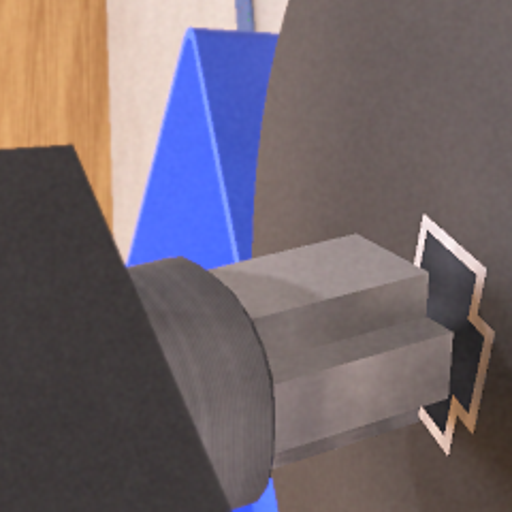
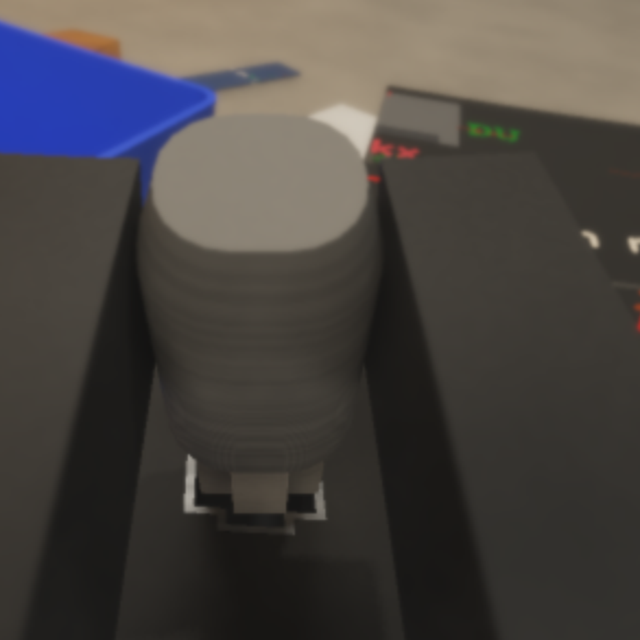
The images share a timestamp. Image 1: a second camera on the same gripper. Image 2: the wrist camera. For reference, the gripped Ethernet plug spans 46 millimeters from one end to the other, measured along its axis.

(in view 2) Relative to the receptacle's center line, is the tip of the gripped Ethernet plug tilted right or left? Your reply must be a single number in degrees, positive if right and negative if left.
4
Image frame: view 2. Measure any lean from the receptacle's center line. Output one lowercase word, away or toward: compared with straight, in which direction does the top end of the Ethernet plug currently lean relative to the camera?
toward
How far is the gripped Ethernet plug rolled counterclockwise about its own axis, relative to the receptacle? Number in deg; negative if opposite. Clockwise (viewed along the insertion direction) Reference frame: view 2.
0
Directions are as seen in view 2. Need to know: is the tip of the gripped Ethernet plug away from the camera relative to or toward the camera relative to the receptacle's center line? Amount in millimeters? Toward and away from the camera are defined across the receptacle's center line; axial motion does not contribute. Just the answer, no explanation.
Toward, 0.1 mm
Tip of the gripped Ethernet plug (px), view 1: x=389, y=324
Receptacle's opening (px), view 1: x=435, y=329
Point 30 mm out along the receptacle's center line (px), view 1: x=22, y=293
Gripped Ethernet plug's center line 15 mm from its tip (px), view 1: x=212, y=374
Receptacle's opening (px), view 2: x=254, y=485
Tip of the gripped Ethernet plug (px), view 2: x=259, y=465
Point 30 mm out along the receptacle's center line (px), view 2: x=295, y=253
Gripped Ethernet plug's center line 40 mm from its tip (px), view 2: x=259, y=241
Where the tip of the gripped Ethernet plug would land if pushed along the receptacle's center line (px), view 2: x=256, y=486
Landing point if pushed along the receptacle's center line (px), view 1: x=437, y=328
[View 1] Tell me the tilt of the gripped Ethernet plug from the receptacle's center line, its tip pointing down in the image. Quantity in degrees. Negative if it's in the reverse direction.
-16
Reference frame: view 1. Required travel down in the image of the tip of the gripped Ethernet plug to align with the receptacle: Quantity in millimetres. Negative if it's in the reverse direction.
0.1
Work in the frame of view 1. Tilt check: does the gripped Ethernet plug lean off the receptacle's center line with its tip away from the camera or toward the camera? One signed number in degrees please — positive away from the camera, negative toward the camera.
17
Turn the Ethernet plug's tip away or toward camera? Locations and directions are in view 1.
toward
